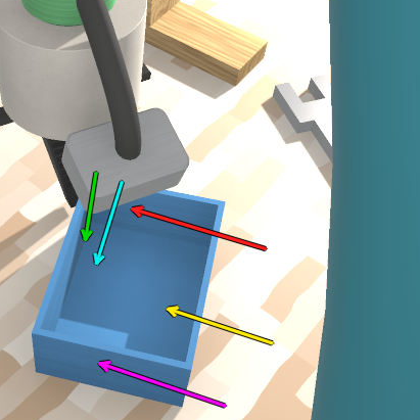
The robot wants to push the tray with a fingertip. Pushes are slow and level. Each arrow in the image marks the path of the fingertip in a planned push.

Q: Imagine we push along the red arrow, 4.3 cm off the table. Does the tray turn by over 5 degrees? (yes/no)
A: yes
